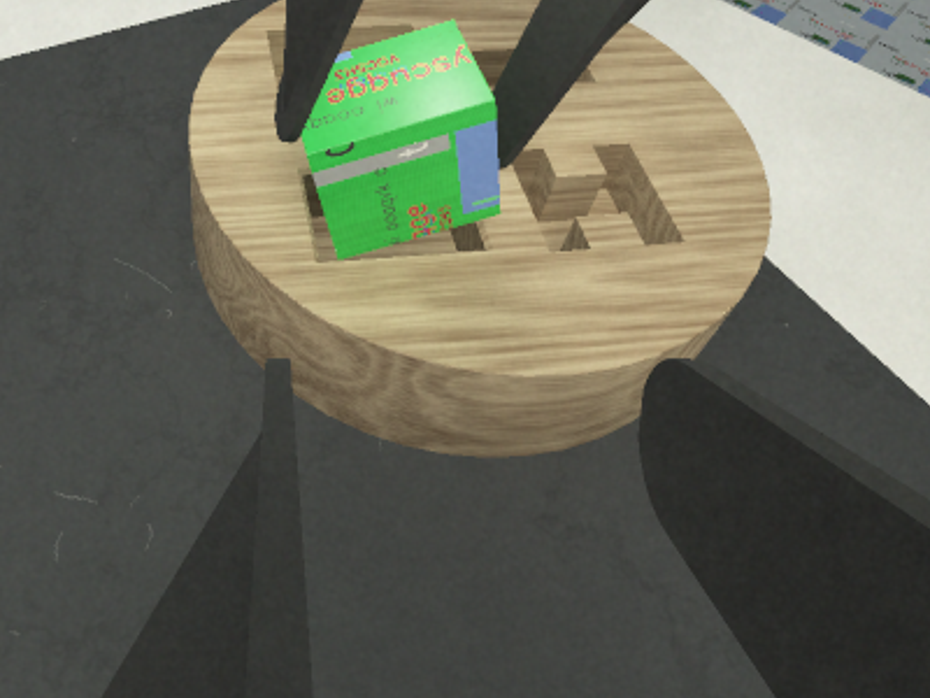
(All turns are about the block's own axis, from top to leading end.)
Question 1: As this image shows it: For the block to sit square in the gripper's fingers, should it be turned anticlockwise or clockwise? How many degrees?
3° clockwise
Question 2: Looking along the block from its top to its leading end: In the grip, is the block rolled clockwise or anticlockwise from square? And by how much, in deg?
3° anticlockwise
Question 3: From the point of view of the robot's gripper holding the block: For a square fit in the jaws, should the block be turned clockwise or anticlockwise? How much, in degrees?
3° clockwise
